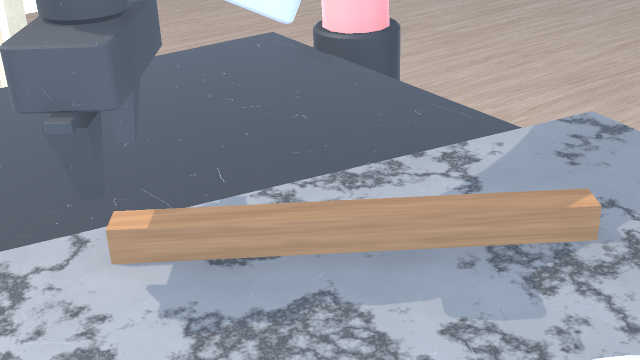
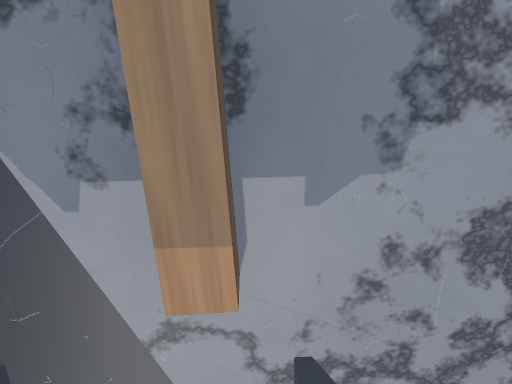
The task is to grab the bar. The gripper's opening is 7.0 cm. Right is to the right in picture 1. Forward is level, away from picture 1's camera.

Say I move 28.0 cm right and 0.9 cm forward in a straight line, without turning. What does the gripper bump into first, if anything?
Nothing
